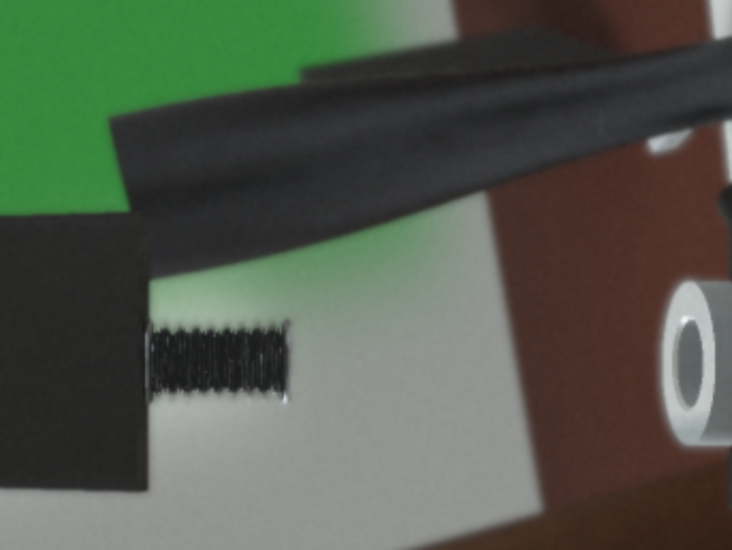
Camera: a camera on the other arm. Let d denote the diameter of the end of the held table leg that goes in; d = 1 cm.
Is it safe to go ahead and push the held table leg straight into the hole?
Yes. It's lined up and straight, so slide it straight in.

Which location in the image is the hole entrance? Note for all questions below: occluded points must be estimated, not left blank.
(687, 363)

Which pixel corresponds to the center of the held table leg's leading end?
(290, 360)

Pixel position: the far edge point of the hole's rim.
(673, 363)

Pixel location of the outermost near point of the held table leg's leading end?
(292, 360)

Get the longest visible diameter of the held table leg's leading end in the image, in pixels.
86 px

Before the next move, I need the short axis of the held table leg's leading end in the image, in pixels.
5 px

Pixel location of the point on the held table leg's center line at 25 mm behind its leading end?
(46, 360)

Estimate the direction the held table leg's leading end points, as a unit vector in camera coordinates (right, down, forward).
[0.95, 0.00, 0.31]

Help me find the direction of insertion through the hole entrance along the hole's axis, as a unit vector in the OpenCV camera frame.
[0.95, 0.00, 0.31]

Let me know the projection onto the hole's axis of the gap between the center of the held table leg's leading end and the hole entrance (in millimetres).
46.8 mm

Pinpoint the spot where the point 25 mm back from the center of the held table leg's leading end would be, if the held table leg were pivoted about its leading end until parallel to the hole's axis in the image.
(46, 360)

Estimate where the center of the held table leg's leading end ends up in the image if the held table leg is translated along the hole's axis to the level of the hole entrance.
(687, 362)

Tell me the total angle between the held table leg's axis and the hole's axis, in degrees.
0 degrees
